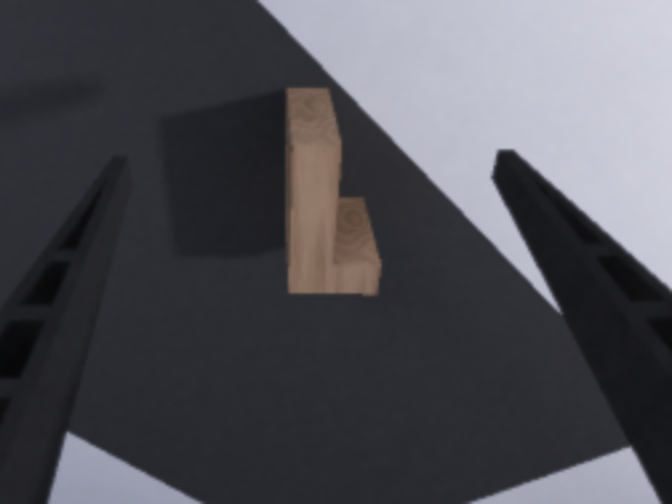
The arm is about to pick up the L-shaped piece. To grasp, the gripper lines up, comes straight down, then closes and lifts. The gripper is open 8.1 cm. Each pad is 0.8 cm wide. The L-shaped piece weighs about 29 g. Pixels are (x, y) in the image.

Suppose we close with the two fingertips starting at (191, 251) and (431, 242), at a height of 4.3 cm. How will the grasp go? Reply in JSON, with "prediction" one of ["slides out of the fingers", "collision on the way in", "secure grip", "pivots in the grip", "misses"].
{"prediction": "misses"}
